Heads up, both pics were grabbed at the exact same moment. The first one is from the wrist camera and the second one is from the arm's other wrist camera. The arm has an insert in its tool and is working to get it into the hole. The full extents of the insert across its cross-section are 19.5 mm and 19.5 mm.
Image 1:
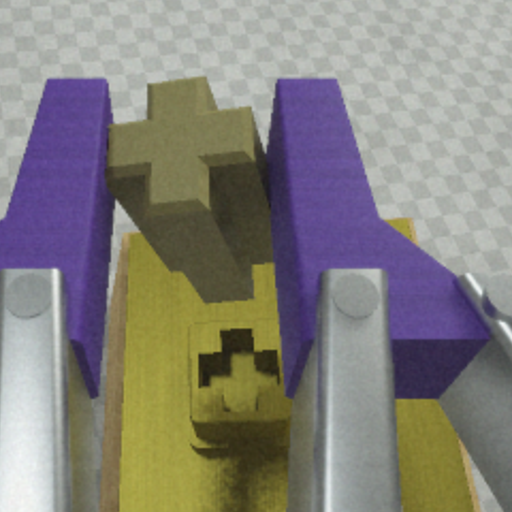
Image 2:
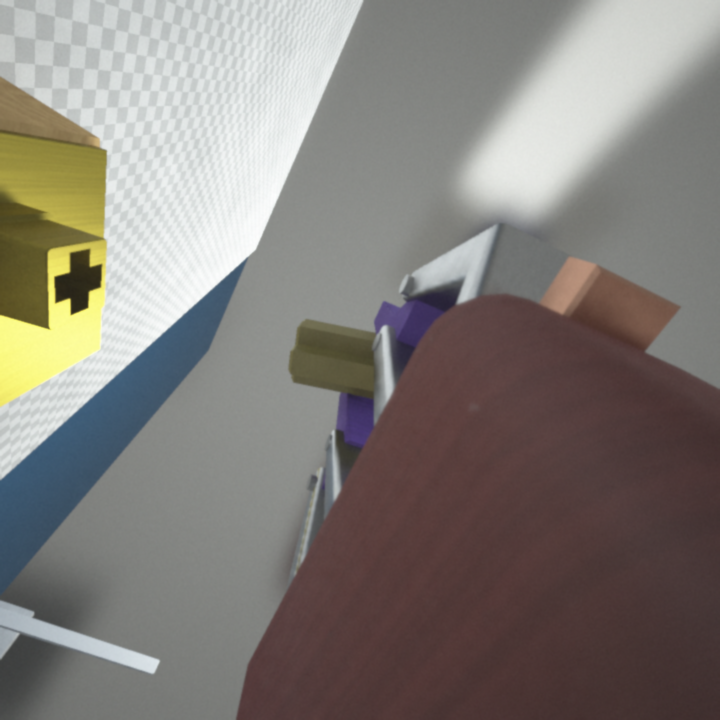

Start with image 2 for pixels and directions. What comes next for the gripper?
Tilt the insert's back end 6 degrees toward the bottom of the picture and 8 degrees to the far side, pivoting on its tip. Then push it straight in.
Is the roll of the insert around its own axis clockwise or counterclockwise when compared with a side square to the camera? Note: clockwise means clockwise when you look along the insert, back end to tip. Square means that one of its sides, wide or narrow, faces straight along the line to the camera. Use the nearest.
Counterclockwise
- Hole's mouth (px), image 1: [238, 368]
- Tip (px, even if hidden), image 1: [228, 246]
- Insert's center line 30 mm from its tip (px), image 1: [187, 164]
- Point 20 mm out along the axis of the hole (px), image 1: [236, 340]
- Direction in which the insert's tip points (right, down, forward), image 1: [0.22, 0.53, 0.82]
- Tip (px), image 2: [296, 350]
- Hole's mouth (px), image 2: [80, 282]
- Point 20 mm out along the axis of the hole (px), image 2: [147, 303]
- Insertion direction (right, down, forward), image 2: [-0.95, -0.30, -0.12]
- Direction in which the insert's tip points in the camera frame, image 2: [-0.98, -0.20, 0.01]
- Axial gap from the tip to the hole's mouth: 6.72 cm
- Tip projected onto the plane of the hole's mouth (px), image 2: [79, 282]
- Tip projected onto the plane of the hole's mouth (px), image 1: [238, 368]
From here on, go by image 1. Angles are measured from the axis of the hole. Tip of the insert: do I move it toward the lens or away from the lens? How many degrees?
Toward the lens, 4°
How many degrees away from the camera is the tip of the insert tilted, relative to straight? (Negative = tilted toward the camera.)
4°
